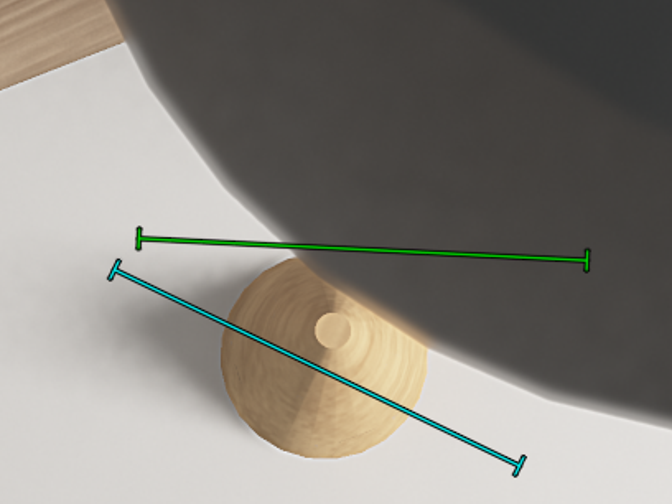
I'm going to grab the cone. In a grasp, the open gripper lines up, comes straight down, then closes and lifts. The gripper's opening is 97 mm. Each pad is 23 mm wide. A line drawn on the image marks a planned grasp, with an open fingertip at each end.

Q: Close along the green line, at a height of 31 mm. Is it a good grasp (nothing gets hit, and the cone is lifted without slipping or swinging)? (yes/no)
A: no
